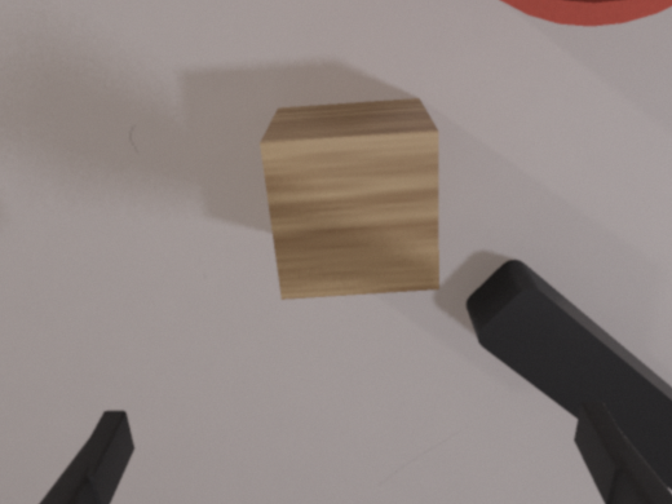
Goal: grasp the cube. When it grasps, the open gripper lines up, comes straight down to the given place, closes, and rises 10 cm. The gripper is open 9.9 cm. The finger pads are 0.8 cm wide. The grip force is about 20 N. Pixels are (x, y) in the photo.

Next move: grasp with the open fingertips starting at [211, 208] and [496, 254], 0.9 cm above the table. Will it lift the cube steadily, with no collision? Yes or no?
Yes
